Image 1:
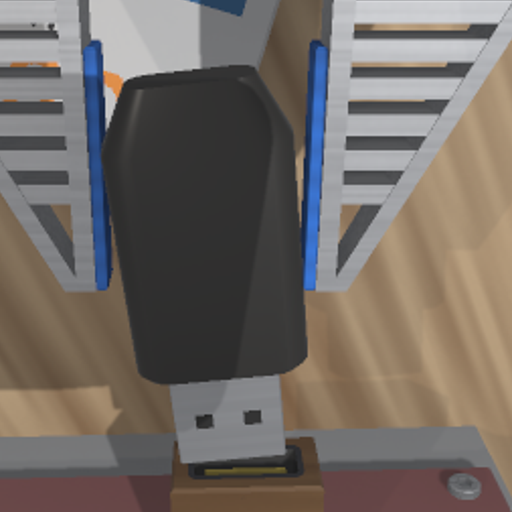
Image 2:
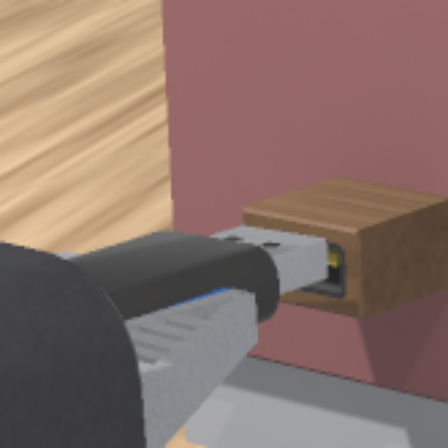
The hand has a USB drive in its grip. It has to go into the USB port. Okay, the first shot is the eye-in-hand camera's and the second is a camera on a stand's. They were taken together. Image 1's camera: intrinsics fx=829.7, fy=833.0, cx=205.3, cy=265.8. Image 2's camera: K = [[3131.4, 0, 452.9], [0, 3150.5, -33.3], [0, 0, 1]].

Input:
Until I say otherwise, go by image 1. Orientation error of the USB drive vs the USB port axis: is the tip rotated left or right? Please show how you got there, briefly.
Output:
Tip at [232, 448]
30 mm back along its center line: [204, 206]
If it were straight, that would be at [227, 201]
The difference has a component of 22.6 px left
At about 9.97 px/mm, that's 22.6 / 9.97 = 2.3 mm
Its rear end leans asin(2.3 / 30) = 4° that way, so its tip points right
So: Right
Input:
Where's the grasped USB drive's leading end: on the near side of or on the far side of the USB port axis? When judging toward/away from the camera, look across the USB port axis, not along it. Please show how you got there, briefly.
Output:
Image 1: tip at [232, 448], USB port at [245, 461]
Image 2: tip at [284, 251], USB port at [299, 263]
Let g be the gap along the axis, d the offset away from image 1's camera, and s the offset to the right in image 1
s ≈ -1.4 mm
In image 1 it looks 1.5 mm out along the axis: 0.8 g + 0.6 d + 0.01 s = 1.5
In image 2 it looks -1.7 mm across the axis (down is positive): 0.92 d - 0.4 s = -1.7
Solving: g = 3.7 mm, d = -2.5 mm
So: Near side
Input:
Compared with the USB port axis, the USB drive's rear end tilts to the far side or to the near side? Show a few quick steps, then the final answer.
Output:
If it were straight, the USB drive would be seen about 54° from end-on
It's seen about 52° from end-on
Its rear end leans 54 - 52 = 2° to the near side, so its tip points to the far side
So: Near side
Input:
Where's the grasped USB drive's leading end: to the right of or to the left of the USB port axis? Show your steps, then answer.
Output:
Tip at [232, 448], USB port at [245, 461]
Gap along the axis ≈ 3.9 mm
Pushed straight in, it lands at [233, 475]
Its miss has a component of 12.2 px left
Scale that way ≈ 8.43 px/mm
Offset = 12.2 / 8.43 = 1.4 mm
So: Left
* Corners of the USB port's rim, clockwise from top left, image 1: [194, 450], [294, 448], [298, 473], [193, 475]
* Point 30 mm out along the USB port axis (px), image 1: [241, 227]
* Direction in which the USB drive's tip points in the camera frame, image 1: [0.11, 0.89, 0.43]
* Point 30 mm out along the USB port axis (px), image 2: [103, 331]
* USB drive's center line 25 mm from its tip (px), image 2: [133, 301]
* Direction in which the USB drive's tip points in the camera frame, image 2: [0.58, -0.13, 0.80]
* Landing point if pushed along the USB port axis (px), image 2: [308, 243]
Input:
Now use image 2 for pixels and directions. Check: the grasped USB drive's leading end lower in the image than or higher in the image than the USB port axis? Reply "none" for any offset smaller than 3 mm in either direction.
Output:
none
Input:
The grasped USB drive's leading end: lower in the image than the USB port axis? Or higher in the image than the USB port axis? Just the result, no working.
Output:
Higher
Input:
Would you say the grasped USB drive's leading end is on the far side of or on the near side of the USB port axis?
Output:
Near side
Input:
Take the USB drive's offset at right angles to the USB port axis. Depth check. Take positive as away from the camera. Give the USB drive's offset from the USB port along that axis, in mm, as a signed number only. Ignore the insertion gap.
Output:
-2.3
